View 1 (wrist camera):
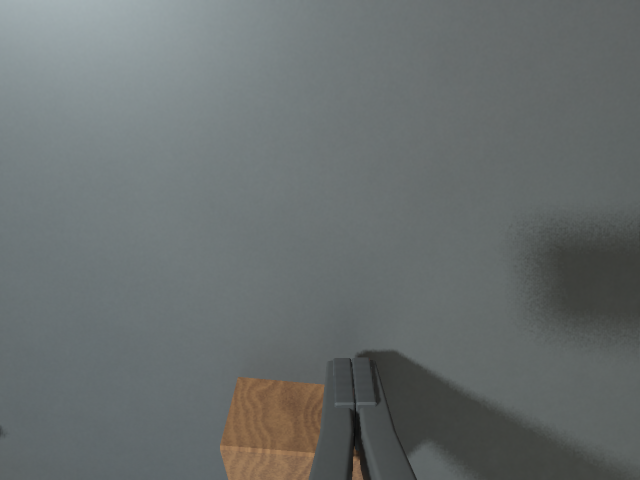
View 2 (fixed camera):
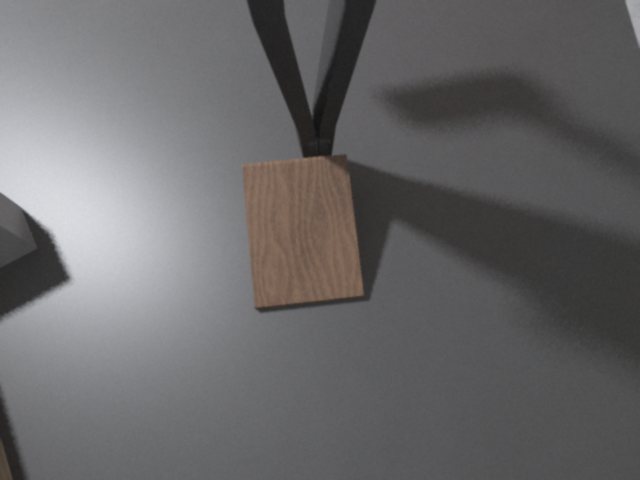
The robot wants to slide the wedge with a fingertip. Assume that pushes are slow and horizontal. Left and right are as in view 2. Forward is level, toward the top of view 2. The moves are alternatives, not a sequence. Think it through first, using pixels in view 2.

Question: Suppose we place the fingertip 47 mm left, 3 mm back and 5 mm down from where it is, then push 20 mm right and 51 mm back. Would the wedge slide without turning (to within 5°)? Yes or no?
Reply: Center of mass: (300, 218)
Path: (230, 161) to (260, 241)
Looking along the push, its line passes 23 mm right of the center of mass.
Pushing on the right turns it counterclockwise.
Answer: No

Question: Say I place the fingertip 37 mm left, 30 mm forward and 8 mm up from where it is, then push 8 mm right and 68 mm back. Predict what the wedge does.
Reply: Center of mass: (300, 218)
Path: (249, 100) to (253, 201)
Looking along the push, its line passes 22 mm right of the center of mass.
Pushing on the right turns it counterclockwise.
Answer: It slides, and turns counterclockwise by about 35° (seen from above).

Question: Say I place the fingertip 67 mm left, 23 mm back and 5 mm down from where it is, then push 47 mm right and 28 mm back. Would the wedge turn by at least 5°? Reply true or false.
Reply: Center of mass: (300, 218)
Path: (191, 190) to (274, 236)
Looking along the push, its line passes 15 mm right of the center of mass.
Pushing on the right turns it counterclockwise.
Answer: true

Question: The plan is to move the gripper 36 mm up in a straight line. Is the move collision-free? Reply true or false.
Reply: Path of the gripper's tip: (314, 150) to (313, 100)
Height above the table: 13 mm to 49 mm
Nothing is in the way.
Answer: true

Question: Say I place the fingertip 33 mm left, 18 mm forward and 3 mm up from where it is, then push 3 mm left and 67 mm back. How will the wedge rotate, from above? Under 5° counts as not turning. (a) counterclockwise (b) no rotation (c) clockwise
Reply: Center of mass: (300, 218)
Path: (256, 122) to (240, 226)
Looking along the push, its line passes 29 mm right of the center of mass.
Pushing on the right turns it counterclockwise.
Answer: a

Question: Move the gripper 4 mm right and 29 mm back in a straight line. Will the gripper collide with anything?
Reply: Path of the gripper's tip: (314, 150) to (322, 194)
Height above the table: 13 mm to 13 mm
After 6 mm, a finger hits the wedge at (311, 157).
Answer: Yes.
